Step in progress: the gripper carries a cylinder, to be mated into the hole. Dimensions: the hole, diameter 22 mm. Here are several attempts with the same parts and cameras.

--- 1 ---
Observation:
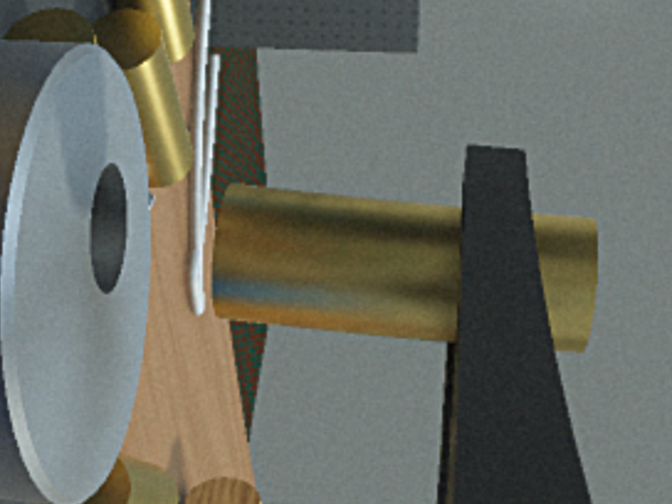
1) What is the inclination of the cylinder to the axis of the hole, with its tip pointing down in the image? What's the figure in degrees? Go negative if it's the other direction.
-4
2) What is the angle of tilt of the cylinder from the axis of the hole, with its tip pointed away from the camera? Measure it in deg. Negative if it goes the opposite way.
0
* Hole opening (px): (109, 228)

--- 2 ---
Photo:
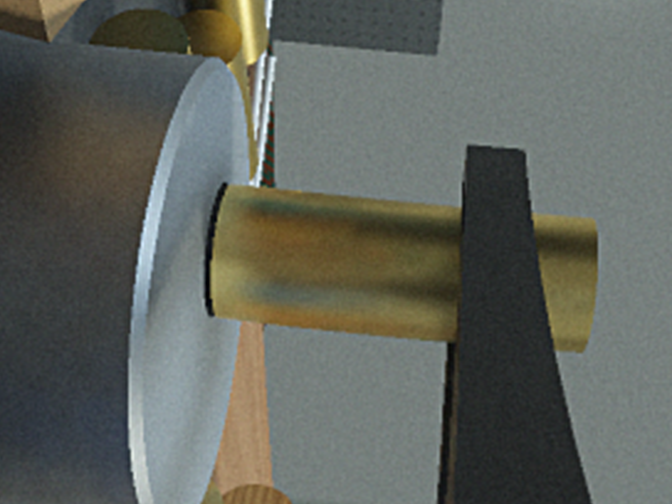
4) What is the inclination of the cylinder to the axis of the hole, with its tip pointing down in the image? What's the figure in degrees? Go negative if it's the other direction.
0
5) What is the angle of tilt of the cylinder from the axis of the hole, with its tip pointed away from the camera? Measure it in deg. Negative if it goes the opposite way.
0
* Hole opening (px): (218, 250)
